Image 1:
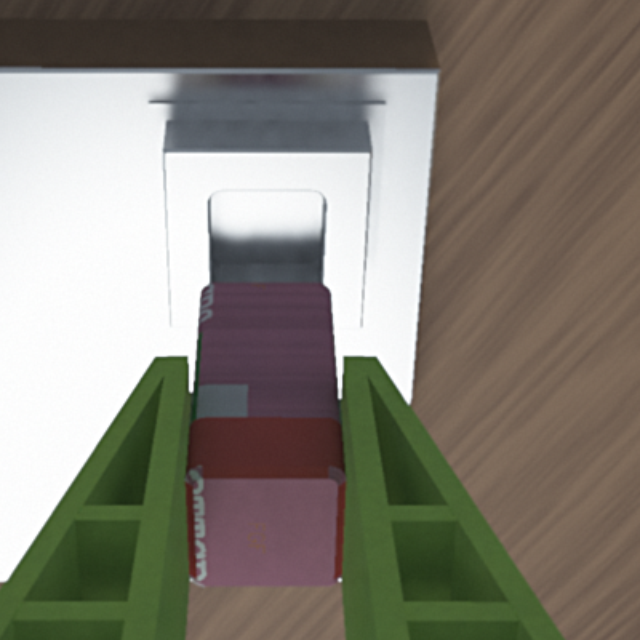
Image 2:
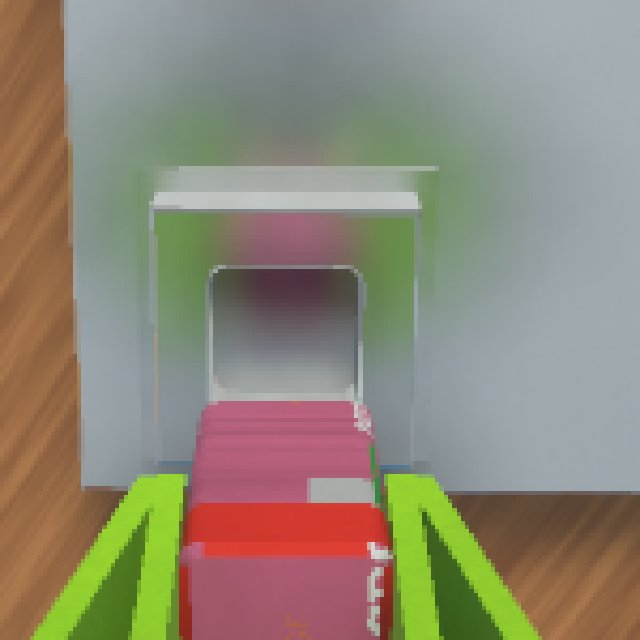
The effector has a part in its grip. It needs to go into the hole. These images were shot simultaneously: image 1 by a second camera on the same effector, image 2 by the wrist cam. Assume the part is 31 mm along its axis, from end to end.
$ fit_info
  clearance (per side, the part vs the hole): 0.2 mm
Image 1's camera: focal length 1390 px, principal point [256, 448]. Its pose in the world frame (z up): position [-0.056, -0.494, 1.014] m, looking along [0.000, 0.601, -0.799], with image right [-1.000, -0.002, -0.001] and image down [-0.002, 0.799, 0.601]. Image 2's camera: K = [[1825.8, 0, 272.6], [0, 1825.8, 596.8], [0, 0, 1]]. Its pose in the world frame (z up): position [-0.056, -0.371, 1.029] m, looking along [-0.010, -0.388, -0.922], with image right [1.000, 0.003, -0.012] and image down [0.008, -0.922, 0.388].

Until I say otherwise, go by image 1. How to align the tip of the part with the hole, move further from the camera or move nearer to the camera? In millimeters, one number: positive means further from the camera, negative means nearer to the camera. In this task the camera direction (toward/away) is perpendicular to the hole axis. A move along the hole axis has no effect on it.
+4.0

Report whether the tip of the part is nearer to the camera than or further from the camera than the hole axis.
Nearer

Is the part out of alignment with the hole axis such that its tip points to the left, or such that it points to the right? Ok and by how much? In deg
0 degrees
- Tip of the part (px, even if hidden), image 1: [265, 335]
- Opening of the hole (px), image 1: [266, 244]
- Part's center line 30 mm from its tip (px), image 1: [265, 527]
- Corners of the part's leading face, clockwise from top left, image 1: [206, 285], [325, 285], [322, 383], [209, 383]
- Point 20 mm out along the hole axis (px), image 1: [267, 335]
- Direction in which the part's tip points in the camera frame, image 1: [0.01, -0.60, 0.80]
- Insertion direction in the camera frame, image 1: [0.00, -0.60, 0.80]
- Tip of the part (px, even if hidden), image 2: [285, 480]
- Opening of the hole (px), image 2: [284, 342]
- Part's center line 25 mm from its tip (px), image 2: [285, 607]
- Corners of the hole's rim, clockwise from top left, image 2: [209, 267], [361, 268], [358, 414], [210, 413]
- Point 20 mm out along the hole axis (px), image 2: [283, 407]
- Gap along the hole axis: 26.4 mm
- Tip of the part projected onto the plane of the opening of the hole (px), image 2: [287, 385]
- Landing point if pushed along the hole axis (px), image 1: [264, 213]

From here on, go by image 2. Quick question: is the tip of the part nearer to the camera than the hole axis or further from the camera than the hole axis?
Further
